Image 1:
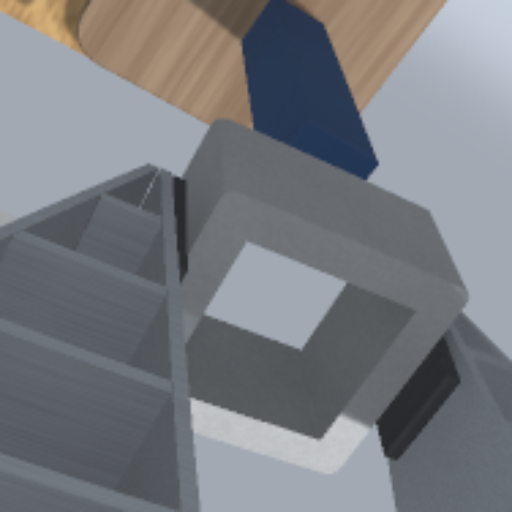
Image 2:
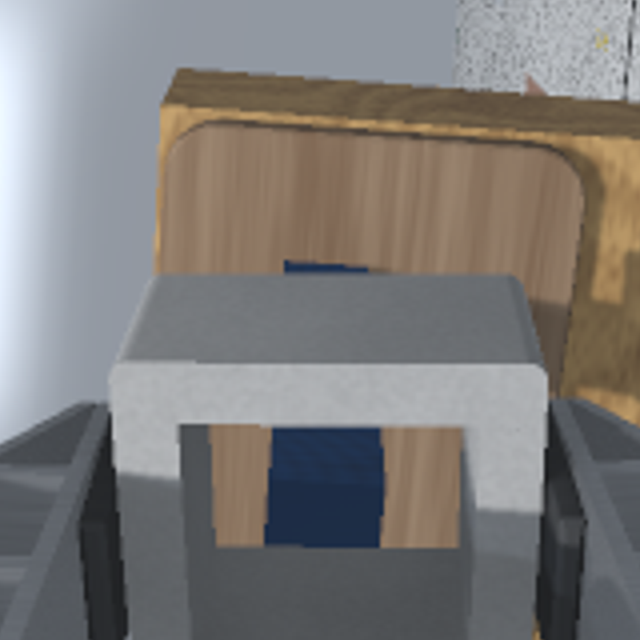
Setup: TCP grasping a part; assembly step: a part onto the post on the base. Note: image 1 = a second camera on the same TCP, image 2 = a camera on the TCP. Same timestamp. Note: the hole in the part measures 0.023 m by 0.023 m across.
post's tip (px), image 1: (320, 176)
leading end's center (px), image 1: (269, 262)
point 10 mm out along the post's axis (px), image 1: (330, 212)
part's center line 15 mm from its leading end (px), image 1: (282, 328)
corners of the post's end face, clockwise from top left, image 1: (310, 123), (379, 164), (330, 226), (262, 188)
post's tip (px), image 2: (322, 532)
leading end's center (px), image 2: (335, 441)
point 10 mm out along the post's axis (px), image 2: (322, 588)
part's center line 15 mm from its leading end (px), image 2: (330, 525)
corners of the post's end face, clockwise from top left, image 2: (268, 478), (386, 486), (375, 583), (261, 576)
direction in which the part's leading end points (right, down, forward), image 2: [0.04, -0.23, 0.97]
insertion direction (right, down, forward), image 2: [0.00, -0.23, 0.97]
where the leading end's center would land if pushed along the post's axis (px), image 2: (335, 419)
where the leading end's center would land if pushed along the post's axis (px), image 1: (267, 244)

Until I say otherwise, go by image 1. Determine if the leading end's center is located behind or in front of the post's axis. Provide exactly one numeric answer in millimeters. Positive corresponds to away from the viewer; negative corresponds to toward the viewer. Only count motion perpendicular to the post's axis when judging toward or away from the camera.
+9

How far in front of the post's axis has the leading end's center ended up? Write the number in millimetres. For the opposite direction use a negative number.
-9

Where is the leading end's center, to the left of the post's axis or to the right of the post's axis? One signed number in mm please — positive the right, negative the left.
-9

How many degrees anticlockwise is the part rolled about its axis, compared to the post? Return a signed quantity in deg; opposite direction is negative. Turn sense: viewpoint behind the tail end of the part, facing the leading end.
+5

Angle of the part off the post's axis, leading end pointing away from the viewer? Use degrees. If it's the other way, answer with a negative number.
-1

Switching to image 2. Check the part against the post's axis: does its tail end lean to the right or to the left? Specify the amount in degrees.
left, 2°

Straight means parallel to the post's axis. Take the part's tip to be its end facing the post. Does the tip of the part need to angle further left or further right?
Further left
